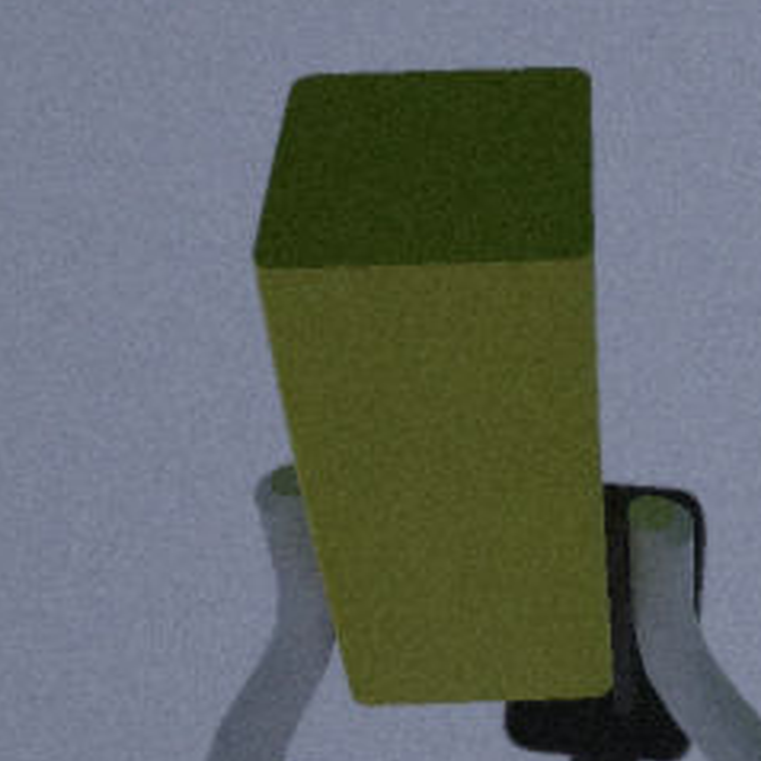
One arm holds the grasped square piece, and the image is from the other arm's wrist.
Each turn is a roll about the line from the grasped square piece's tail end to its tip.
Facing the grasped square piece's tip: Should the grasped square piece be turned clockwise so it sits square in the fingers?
Yes

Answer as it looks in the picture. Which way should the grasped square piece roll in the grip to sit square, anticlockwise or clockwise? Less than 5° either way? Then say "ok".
Clockwise
